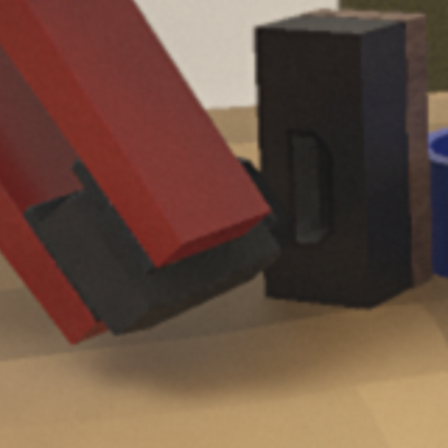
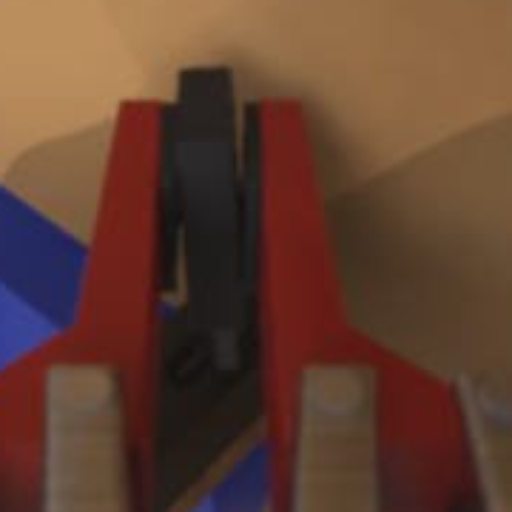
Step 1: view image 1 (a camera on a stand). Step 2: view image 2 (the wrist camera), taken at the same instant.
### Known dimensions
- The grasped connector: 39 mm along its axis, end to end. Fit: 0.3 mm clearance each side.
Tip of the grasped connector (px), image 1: (262, 198)
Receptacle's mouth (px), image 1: (311, 190)
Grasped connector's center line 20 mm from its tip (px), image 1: (180, 231)
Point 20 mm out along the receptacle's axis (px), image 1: (228, 222)
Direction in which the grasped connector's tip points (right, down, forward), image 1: [0.36, -0.22, 0.91]
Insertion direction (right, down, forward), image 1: [0.39, -0.22, 0.89]
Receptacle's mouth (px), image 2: (201, 350)
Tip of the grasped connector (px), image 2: (220, 332)
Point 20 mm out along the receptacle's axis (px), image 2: (196, 249)
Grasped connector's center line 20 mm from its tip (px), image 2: (213, 223)
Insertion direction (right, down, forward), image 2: [0.03, 0.80, 0.60]
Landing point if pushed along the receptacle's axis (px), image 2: (221, 362)
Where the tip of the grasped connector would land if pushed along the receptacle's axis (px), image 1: (286, 188)
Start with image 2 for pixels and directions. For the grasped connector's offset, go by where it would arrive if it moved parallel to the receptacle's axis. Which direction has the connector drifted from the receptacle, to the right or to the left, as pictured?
It has drifted to the right.
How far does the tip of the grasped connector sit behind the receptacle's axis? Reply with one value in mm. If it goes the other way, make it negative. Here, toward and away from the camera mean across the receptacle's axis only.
-2.4
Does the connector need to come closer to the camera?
No.
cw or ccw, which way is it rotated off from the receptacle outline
ccw
